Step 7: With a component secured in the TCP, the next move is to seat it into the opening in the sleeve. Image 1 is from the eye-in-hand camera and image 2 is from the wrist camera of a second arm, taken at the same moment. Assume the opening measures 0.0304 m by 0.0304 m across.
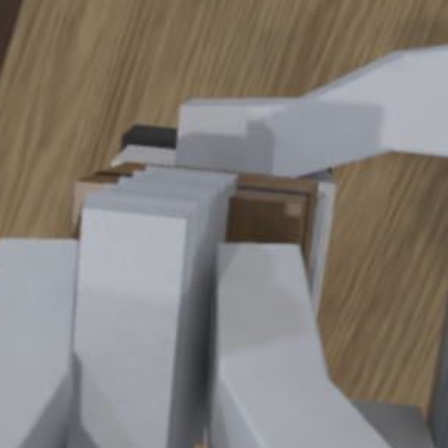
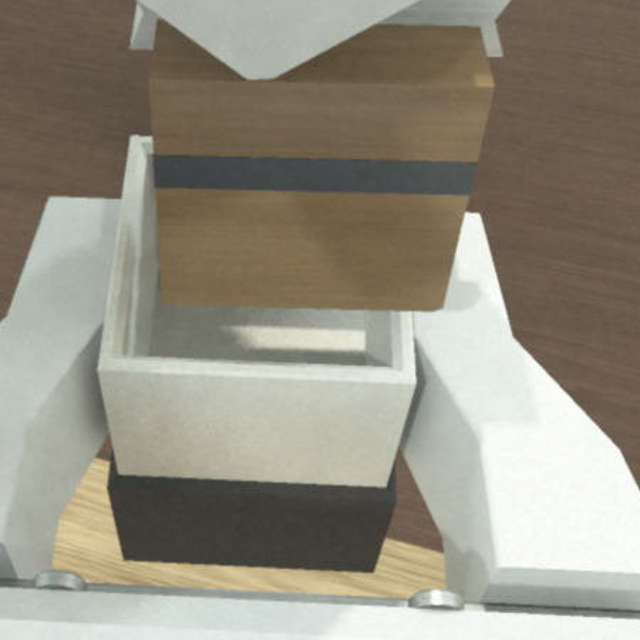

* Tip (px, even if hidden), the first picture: (213, 264)
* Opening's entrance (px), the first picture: (209, 281)
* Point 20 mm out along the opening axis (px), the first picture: (205, 310)
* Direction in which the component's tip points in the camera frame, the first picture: [0.28, -0.22, 0.93]
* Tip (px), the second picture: (298, 217)
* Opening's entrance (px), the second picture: (261, 247)
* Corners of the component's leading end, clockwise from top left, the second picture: (184, 137), (409, 142), (433, 312), (169, 305)
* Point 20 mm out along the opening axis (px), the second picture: (266, 132)
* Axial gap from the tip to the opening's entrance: 6.2 mm
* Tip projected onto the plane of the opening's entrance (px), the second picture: (296, 250)
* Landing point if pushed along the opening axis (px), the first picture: (214, 256)

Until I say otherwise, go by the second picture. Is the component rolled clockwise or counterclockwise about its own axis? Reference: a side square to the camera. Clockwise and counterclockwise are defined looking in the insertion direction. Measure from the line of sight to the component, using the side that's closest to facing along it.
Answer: Counterclockwise

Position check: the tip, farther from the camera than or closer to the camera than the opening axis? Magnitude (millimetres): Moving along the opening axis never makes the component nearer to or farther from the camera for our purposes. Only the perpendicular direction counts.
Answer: Closer, 0.1 mm

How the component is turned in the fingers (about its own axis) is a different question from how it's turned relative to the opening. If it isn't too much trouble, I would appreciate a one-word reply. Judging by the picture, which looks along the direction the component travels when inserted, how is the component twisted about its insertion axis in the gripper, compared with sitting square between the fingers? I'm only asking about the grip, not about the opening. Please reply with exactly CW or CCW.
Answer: CW

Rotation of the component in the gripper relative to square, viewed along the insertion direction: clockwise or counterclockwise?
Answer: Clockwise

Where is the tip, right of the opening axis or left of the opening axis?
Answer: Right

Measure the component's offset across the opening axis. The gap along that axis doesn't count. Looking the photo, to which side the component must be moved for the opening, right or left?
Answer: Left

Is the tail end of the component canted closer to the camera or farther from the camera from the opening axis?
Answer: Farther

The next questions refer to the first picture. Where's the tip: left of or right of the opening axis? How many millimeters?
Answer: Right, 0.6 mm
